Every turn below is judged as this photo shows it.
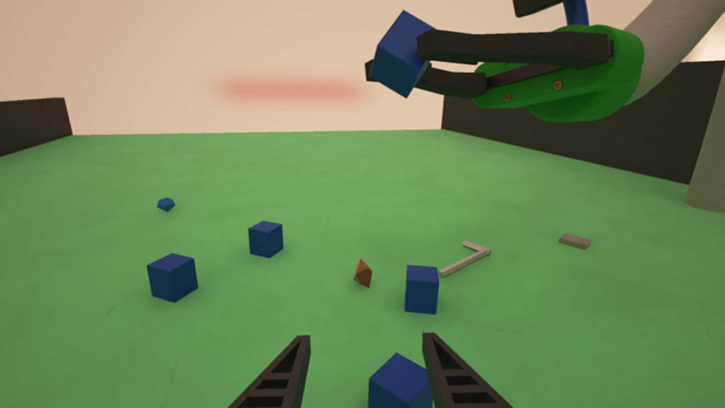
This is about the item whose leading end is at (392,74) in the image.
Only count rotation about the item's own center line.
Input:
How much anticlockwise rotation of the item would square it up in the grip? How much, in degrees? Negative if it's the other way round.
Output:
-32
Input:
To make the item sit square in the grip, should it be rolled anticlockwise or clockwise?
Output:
clockwise
